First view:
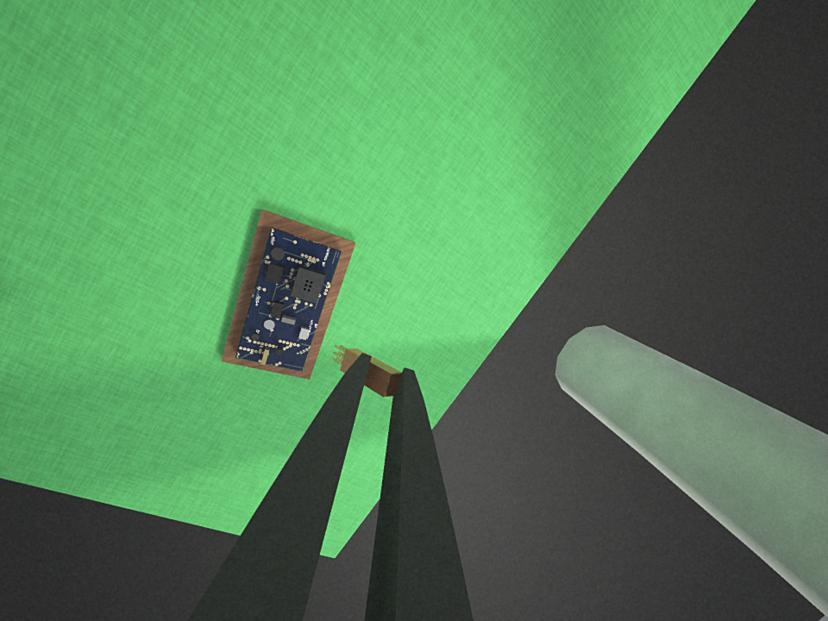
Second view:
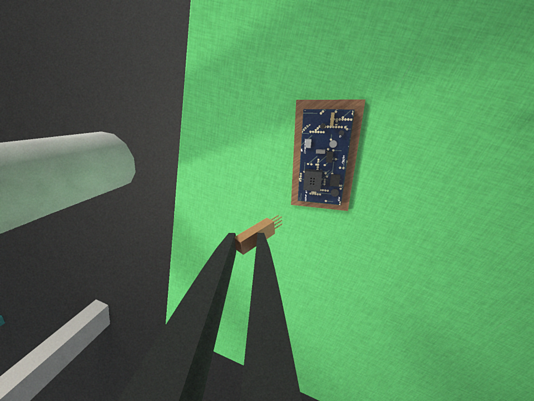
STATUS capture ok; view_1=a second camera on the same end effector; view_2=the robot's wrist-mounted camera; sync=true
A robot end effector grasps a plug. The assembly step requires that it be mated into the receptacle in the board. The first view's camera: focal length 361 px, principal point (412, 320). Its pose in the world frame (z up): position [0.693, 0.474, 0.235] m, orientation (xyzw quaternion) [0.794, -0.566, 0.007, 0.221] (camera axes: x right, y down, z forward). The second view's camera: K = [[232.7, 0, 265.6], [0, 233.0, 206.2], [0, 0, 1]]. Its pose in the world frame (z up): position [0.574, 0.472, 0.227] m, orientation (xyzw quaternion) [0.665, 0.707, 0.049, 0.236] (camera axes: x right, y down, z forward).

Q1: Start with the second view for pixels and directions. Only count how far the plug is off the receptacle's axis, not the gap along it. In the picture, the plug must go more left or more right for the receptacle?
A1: More right
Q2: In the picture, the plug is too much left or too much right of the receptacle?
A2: Too much left
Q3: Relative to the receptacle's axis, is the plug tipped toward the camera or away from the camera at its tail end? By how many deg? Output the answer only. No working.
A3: 18.9° away
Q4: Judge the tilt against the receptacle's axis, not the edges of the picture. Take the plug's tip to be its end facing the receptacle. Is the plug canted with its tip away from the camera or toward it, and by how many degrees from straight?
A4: Tip toward the camera, 18.9°
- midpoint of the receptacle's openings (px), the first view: (308, 285)
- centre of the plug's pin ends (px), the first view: (336, 352)
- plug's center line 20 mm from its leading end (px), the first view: (370, 371)
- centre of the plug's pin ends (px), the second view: (280, 219)
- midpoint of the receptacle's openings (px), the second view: (312, 181)
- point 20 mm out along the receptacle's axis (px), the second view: (310, 188)
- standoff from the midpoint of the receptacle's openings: 85 mm
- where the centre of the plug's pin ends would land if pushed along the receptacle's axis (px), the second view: (300, 179)
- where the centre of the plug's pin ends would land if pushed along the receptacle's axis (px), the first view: (326, 292)
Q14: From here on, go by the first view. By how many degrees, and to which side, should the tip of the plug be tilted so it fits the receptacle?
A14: 31.9° to the right
